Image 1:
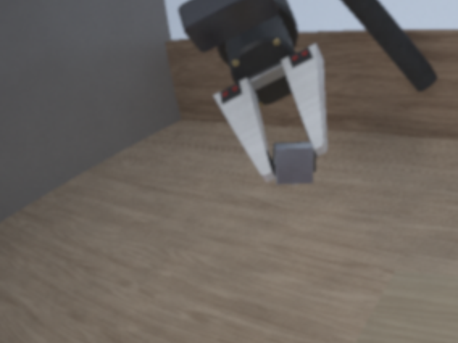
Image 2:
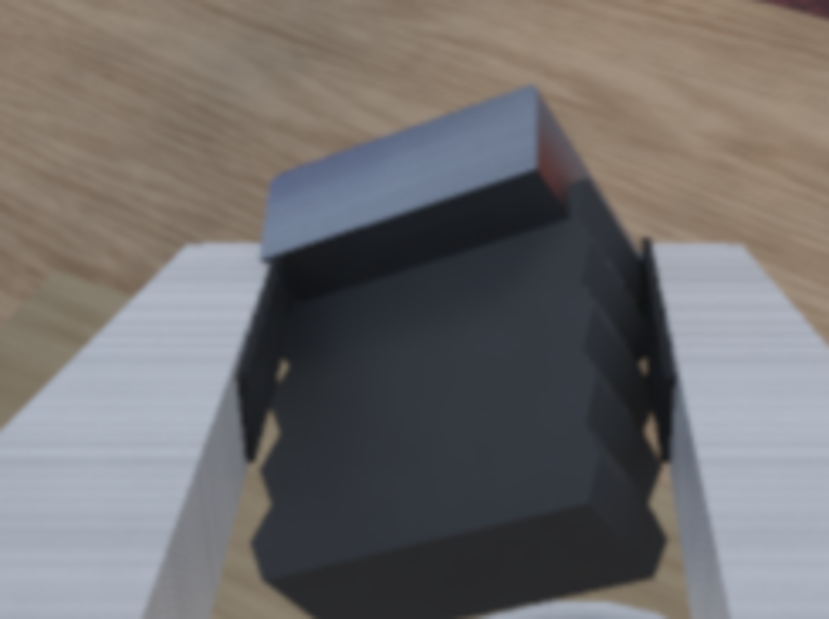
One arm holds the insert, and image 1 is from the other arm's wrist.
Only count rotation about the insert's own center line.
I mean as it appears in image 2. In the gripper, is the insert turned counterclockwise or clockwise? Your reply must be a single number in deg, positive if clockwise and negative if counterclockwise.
-26
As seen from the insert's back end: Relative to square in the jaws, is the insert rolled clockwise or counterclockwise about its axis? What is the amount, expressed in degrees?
counterclockwise, 26 degrees
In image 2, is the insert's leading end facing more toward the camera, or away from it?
away
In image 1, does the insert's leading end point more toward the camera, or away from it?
toward
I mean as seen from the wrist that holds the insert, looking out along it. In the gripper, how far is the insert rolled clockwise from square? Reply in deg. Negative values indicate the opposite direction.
-26
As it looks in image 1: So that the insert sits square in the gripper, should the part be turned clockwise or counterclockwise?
counterclockwise
